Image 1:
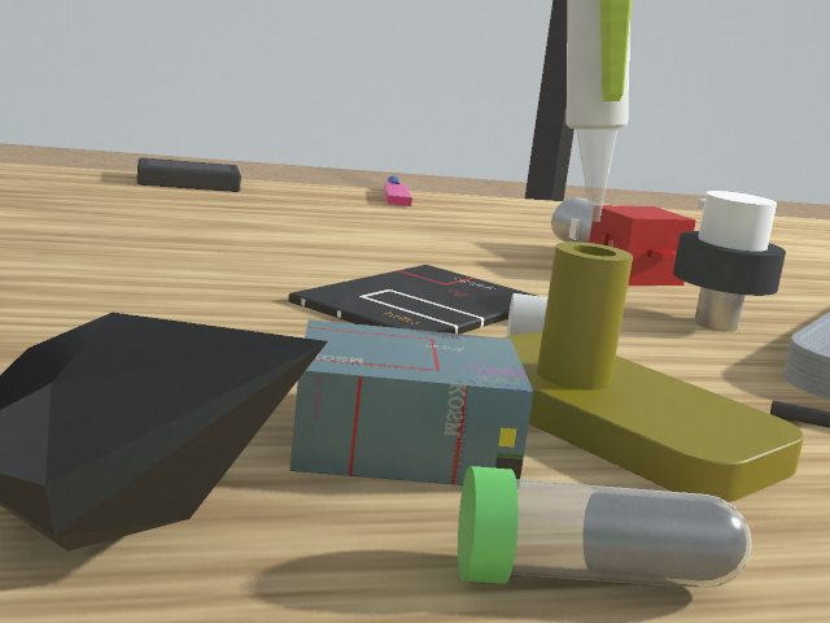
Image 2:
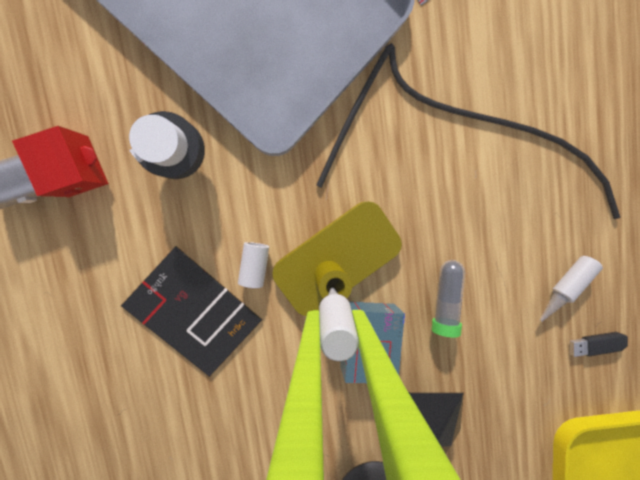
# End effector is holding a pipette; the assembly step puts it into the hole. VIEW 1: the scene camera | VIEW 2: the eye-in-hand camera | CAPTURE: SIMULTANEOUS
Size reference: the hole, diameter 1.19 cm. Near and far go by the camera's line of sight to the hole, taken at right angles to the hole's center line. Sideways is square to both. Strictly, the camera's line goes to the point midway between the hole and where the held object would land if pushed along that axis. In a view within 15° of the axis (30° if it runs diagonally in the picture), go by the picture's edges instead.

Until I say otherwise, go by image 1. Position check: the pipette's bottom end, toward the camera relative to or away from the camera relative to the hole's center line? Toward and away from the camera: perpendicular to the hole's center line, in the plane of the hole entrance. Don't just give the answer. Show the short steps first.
Image 1: tip at (595, 221), hole at (594, 250)
Image 2: tip at (332, 290), hole at (335, 286)
Let g be the gap along the axis, d the offset away from image 1's camera, and s the offset to the right in image 1
s ≈ -0.9 mm
In image 1 it looks 7.8 mm out along the axis: 0.98 g + 0.19 d = 7.8
In image 2 it looks 0.7 mm out along the axis: 0.28 g - 0.7 d - 0.66 s = 0.7
Solving: g = 7.4 mm, d = 2.8 mm
Answer: Away
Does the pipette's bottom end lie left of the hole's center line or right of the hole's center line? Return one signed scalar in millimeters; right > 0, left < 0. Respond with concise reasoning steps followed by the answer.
Tip at (595, 221), hole at (594, 250)
Gap along the axis ≈ 7.4 mm
Pushed straight in, it lands at (591, 248)
Its miss has a component of 3.5 px left
Scale that way ≈ 3.74 px/mm
Offset = 3.5 / 3.74 = 0.9 mm
Answer: -0.9
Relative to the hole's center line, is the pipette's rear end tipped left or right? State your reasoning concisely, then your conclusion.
Tip at (595, 221)
50 mm back along its center line: (598, 29)
If it were straight, that would be at (626, 30)
The difference has a component of 27.8 px left
At about 3.91 px/mm, that's 27.8 / 3.91 = 7.1 mm
Its rear end leans asin(7.1 / 50) = 8° that way, so its tip points right
Answer: Left
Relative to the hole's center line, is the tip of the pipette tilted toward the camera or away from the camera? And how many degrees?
Toward, 2°
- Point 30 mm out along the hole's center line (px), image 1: (612, 139)
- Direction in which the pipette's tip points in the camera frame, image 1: [0.02, 0.98, 0.21]
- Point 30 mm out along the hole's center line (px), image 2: (343, 300)
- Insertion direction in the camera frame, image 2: [-0.09, -0.10, 0.99]
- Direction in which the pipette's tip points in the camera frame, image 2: [-0.01, -0.23, 0.97]
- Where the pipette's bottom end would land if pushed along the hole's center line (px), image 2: (330, 287)
